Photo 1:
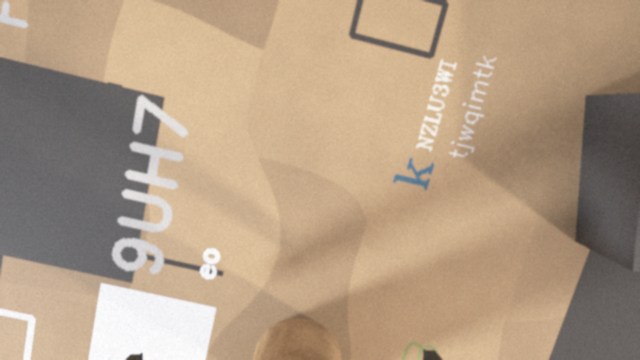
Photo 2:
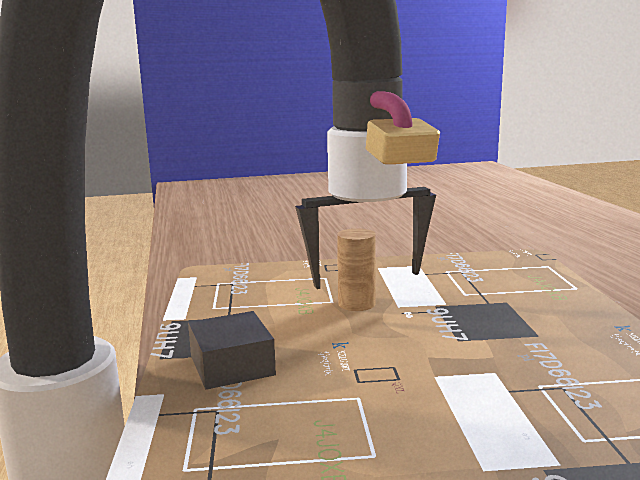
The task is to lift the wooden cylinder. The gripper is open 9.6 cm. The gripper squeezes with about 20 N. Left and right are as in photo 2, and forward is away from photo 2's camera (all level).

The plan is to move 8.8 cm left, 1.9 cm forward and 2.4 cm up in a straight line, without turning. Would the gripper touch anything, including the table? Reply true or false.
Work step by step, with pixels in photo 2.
Path of the gripper's tip: (367, 280) to (273, 252)
Height above the table: 3.0 cm to 5.4 cm
After 4.0 cm, a finger hits the wooden cylinder at (374, 262).
Answer: true
